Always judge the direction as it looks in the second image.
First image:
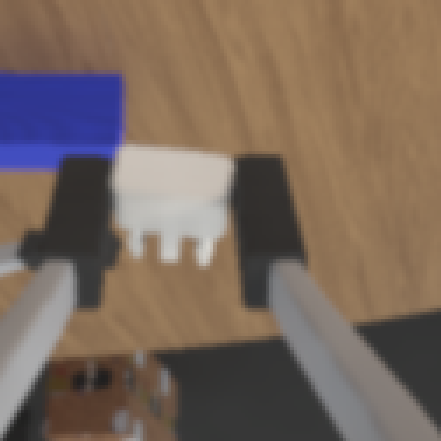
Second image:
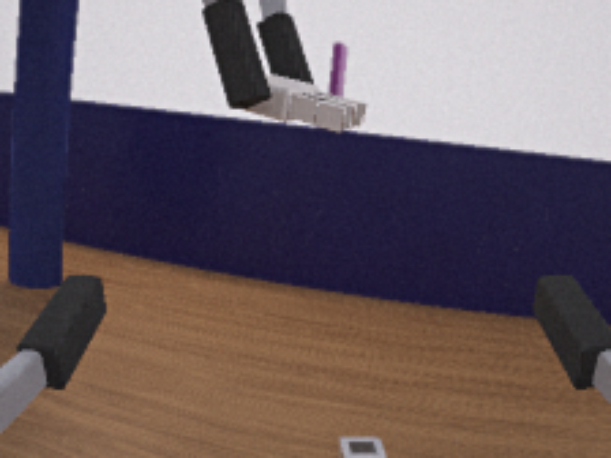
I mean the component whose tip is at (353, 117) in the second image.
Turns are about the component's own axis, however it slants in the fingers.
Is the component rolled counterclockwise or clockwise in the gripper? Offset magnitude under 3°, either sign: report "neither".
counterclockwise

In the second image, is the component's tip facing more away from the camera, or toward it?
toward
